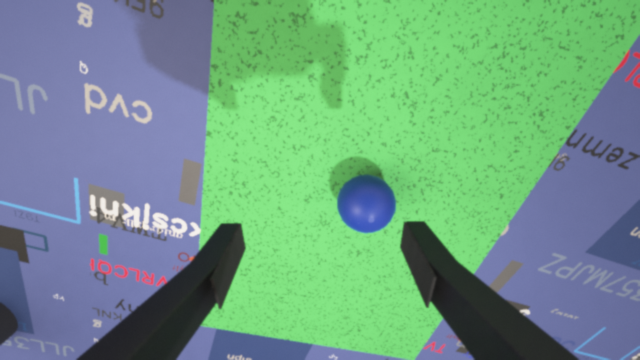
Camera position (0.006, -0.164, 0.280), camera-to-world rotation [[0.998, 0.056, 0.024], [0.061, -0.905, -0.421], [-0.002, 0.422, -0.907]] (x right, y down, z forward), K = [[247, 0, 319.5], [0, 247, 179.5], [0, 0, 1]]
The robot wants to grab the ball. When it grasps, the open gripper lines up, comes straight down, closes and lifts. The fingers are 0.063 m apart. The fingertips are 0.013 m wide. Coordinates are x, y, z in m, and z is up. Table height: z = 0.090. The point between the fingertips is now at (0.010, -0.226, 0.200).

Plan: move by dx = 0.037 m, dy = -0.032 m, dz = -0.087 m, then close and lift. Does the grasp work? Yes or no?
Yes

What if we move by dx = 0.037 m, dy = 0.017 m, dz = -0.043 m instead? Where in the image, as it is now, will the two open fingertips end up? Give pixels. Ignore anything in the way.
(333, 163) and (452, 162)

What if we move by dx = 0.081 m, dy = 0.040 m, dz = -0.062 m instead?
(413, 118) and (525, 117)
